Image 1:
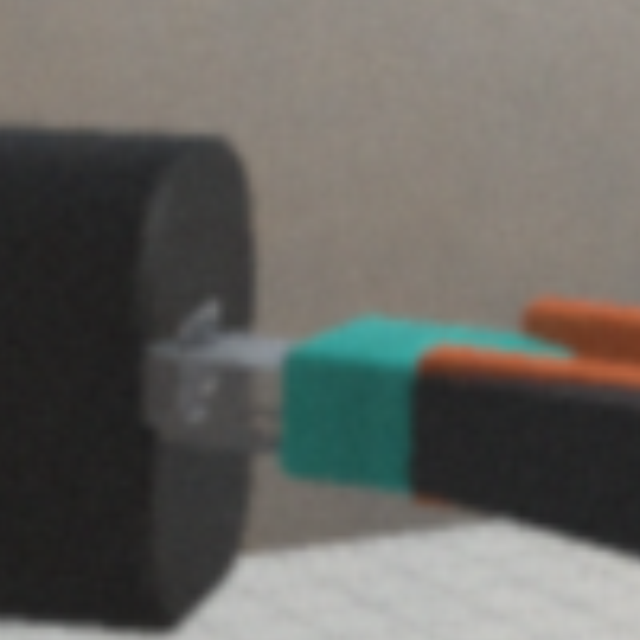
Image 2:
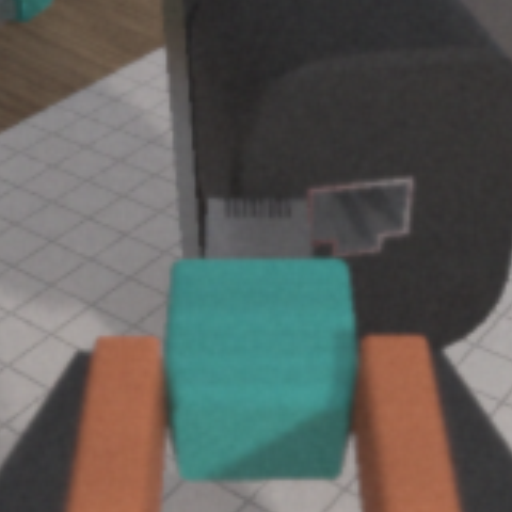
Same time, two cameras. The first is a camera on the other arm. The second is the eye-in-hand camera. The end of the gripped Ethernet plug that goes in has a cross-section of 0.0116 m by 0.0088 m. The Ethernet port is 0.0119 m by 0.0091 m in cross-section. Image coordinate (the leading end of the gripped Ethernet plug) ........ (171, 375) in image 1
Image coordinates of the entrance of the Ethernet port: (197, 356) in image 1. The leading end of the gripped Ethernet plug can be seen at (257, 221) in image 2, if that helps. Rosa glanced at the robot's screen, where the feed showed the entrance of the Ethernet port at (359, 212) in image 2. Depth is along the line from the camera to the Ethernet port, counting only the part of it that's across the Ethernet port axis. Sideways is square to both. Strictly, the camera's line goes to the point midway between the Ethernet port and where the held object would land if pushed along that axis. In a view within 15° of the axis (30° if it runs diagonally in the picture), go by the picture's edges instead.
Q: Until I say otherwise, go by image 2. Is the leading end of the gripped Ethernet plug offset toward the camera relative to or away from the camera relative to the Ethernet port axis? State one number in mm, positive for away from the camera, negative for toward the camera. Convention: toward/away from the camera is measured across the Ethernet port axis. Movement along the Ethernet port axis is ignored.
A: -5.4

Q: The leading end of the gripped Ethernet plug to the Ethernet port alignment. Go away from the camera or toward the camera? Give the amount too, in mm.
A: away, 5.4 mm
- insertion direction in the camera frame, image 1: [-0.97, -0.08, 0.23]
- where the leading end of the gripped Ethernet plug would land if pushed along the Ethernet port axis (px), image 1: (158, 374)
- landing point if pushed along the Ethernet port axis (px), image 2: (255, 216)

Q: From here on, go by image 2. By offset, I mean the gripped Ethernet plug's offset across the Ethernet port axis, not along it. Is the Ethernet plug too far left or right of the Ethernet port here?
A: left
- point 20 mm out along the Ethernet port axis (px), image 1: (403, 369)
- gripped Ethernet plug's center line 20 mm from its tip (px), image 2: (259, 330)
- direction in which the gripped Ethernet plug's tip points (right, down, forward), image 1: [-0.91, -0.14, 0.38]
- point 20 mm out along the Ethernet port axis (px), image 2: (406, 311)
